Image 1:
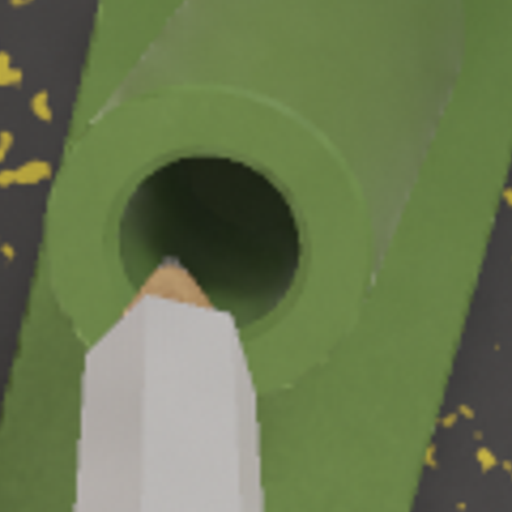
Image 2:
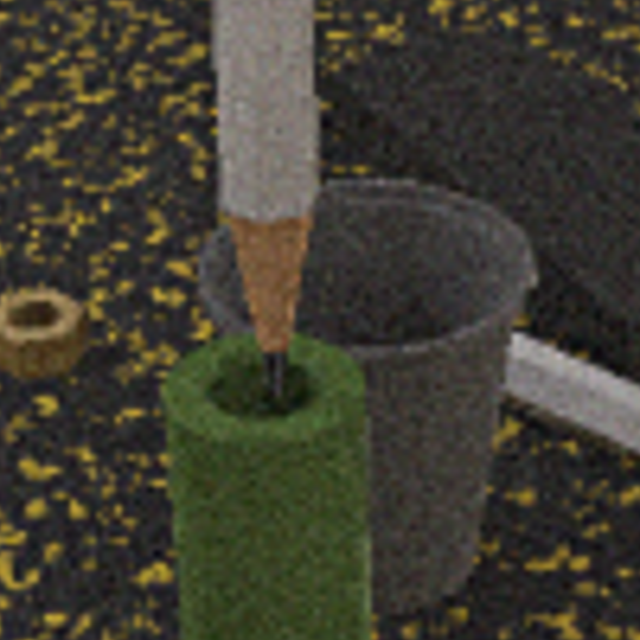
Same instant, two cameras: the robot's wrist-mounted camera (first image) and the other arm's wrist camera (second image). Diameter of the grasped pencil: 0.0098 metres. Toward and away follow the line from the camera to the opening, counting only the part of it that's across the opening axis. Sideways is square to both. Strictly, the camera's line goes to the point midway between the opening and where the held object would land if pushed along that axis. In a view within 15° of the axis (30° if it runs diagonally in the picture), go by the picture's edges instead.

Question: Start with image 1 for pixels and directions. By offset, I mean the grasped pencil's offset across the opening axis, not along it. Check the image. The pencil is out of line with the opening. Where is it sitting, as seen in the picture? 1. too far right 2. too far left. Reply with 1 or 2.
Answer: 2
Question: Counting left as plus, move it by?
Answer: -1.4 mm
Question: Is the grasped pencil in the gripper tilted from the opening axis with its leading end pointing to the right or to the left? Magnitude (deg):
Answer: 9° left
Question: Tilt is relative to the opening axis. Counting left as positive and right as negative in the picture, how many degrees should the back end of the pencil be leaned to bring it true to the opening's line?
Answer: 9°
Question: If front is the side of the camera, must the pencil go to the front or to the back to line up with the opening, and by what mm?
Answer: To the front, 2.0 mm.
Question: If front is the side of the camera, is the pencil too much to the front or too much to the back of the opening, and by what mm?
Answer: Too much to the back, 2.0 mm.
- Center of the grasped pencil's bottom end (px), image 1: [170, 264]
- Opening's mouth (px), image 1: [206, 248]
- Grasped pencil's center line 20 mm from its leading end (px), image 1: [170, 372]
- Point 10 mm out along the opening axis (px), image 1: [179, 295]
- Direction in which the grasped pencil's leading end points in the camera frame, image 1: [0.00, -0.35, 0.94]
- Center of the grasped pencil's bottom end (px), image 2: [275, 393]
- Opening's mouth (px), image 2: [263, 383]
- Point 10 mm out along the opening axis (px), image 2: [259, 300]
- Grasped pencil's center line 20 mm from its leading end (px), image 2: [269, 206]
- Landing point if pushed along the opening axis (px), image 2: [275, 395]
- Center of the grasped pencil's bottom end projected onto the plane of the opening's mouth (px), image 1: [171, 263]
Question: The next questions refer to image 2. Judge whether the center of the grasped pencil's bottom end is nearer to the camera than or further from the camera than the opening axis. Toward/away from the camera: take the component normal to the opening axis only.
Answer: Nearer
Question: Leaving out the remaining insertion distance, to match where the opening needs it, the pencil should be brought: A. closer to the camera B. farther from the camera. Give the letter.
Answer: B
